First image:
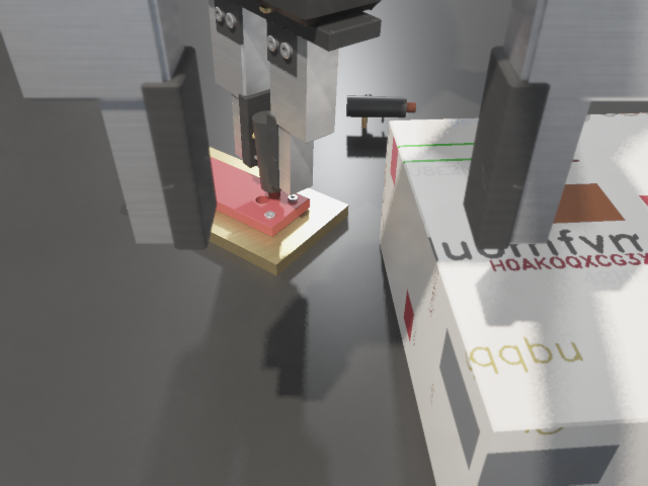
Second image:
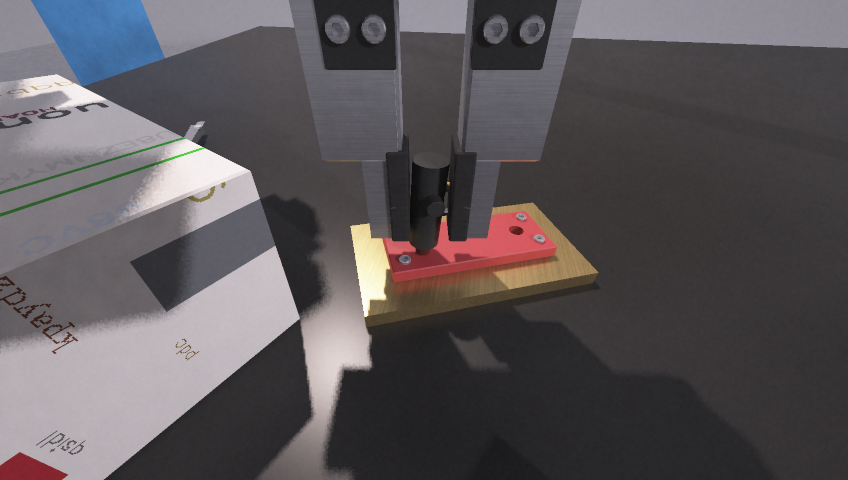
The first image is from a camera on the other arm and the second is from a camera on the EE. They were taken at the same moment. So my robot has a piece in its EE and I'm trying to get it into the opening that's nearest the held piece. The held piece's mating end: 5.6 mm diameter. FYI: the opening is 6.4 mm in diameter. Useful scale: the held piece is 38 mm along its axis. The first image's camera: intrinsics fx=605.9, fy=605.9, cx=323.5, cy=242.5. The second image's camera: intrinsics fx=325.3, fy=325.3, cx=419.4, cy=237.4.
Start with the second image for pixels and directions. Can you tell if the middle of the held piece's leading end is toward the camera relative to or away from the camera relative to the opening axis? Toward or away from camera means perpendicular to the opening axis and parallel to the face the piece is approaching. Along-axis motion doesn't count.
toward
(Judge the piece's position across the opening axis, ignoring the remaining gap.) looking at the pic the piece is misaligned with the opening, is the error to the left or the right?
to the left
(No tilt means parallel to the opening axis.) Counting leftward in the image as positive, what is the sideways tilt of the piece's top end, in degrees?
-2°
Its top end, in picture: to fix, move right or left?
left
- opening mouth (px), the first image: [262, 199]
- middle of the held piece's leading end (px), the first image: [274, 196]
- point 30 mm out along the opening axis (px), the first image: [258, 139]
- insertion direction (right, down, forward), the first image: [-0.01, 0.78, 0.63]
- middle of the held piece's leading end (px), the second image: [422, 251]
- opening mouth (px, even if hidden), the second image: [426, 243]
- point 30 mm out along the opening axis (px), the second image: [430, 177]
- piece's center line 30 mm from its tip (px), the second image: [428, 183]
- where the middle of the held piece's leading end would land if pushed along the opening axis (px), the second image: [422, 252]
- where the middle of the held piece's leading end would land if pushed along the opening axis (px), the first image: [274, 197]
